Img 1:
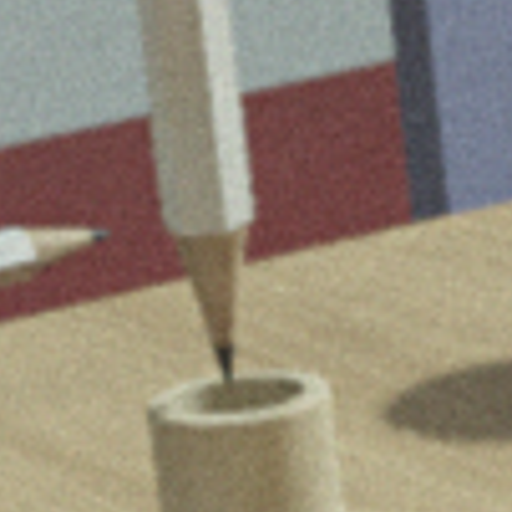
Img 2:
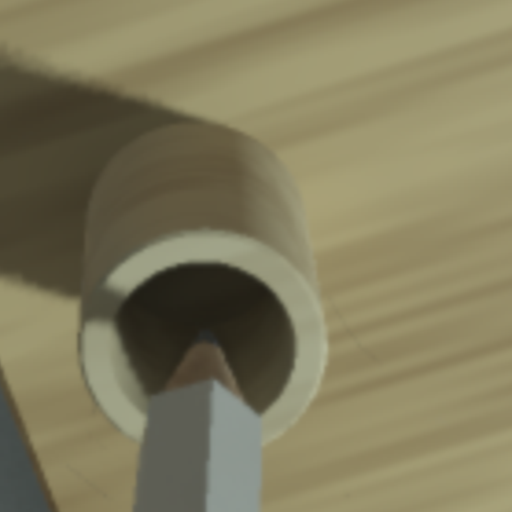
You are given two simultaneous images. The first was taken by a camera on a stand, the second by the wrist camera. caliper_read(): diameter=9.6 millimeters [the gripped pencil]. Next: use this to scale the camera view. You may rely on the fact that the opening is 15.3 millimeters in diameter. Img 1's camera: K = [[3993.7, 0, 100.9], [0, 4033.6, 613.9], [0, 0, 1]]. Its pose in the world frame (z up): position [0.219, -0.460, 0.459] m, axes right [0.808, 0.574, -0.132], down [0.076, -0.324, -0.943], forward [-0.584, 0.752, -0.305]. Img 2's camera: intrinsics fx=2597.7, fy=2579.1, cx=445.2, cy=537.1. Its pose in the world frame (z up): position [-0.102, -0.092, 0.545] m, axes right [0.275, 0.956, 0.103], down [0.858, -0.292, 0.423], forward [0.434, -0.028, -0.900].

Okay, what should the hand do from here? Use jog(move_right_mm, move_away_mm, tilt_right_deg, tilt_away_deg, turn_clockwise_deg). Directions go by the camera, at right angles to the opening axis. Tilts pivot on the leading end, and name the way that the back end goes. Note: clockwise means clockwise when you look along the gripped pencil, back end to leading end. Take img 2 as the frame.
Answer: jog(-0.3, 1.7, 3, -4, 0)

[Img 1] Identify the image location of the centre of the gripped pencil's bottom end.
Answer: (227, 380)

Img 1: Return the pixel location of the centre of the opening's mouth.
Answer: (237, 395)

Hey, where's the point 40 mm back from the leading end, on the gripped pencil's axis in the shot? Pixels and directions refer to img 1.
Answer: (184, 25)

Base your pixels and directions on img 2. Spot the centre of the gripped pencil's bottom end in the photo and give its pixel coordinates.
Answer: (206, 335)

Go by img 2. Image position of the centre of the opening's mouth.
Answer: (203, 348)

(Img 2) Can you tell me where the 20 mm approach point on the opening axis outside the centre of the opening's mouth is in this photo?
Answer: (208, 443)

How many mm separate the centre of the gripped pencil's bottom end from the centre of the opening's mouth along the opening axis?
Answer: 1 mm

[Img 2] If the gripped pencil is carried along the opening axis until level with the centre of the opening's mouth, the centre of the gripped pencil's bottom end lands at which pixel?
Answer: (205, 329)

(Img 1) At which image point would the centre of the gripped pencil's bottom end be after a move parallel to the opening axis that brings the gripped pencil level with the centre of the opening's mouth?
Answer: (229, 393)

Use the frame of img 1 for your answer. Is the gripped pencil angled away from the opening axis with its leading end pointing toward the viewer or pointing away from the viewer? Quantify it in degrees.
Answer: away, 4.5°

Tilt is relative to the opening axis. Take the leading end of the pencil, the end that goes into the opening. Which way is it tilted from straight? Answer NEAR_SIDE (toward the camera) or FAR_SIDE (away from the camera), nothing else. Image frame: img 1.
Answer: FAR_SIDE
